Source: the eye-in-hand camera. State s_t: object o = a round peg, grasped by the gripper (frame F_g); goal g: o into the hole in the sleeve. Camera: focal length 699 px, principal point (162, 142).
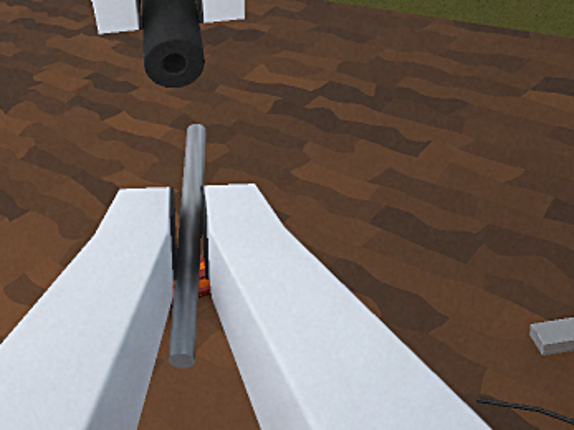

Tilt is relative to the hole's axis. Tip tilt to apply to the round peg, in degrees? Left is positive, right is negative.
+6.8°

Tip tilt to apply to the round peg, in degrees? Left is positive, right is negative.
+6.8°

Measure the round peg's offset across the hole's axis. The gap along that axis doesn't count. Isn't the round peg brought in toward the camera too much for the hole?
No

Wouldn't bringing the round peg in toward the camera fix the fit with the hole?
Yes

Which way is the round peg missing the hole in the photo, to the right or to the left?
It's missing it to the right.

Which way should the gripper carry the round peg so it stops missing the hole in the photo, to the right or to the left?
It should carry it to the left.
